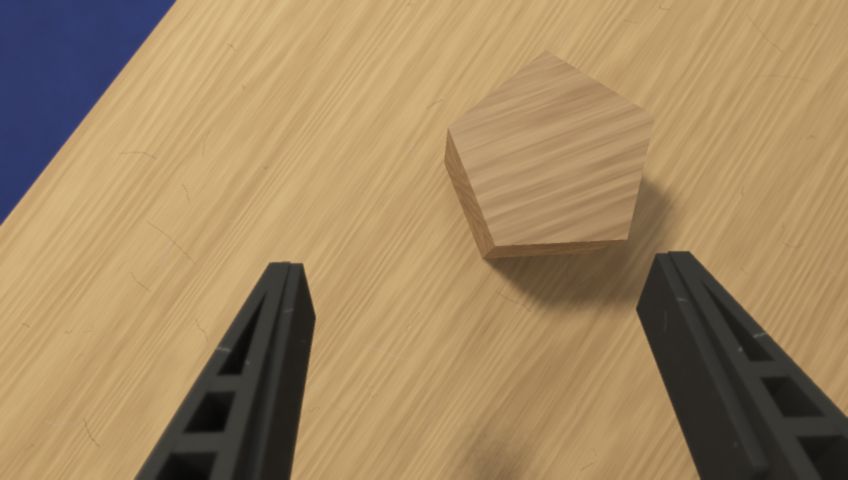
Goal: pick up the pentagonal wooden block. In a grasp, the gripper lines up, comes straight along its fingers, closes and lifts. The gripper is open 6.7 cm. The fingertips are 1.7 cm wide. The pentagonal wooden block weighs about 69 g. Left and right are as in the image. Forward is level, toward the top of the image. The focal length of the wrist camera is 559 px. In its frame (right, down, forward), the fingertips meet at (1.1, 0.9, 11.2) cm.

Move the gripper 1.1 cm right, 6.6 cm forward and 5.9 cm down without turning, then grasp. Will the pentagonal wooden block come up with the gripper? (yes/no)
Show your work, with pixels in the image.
Open fingertips: (389, 89) and (599, 83)
Their height above the table: 3.9 cm
Way in: a finger hits the pentagonal wooden block at (623, 130).
Answer: no
